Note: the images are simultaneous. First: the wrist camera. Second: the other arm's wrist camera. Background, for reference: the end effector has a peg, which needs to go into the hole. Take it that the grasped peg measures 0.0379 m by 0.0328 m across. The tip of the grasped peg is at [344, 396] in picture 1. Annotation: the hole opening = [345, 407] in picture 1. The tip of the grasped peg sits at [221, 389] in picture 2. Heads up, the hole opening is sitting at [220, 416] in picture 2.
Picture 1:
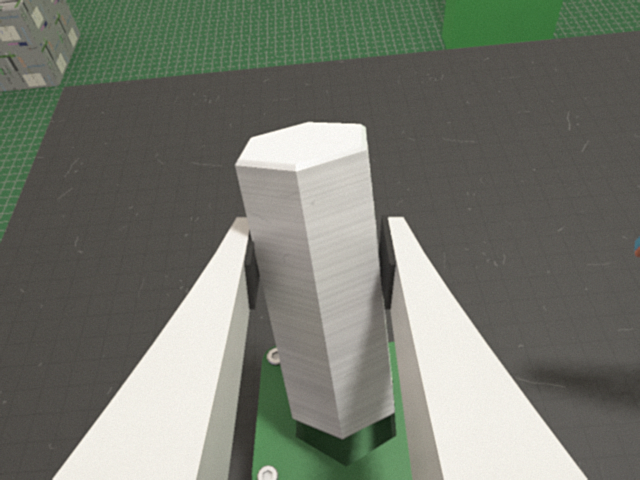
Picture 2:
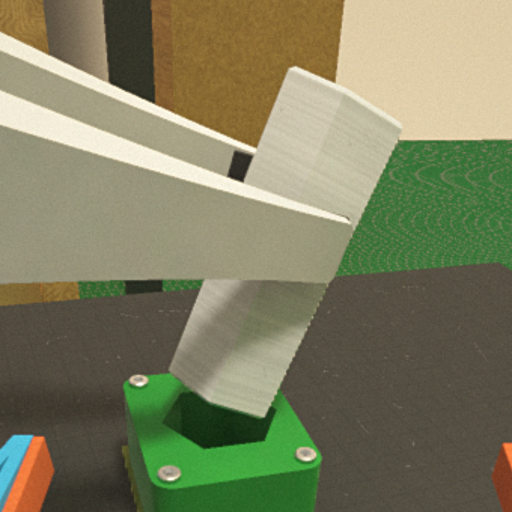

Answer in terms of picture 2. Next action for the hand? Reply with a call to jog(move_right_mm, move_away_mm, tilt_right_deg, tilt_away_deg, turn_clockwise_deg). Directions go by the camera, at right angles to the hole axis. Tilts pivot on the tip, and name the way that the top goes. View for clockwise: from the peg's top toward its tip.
jog(0.0, 0.0, -22, -11, 0)
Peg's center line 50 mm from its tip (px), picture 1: [323, 269]
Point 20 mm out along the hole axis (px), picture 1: [343, 384]
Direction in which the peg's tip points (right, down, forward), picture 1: [0.14, 0.88, 0.46]
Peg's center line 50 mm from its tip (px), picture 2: [287, 240]
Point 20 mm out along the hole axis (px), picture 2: [221, 362]
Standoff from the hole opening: 0.0100 m
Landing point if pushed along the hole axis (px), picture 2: [220, 415]
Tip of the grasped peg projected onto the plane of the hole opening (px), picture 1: [345, 407]
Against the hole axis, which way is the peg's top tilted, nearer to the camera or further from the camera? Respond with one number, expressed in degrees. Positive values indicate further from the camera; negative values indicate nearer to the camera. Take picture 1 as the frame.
24
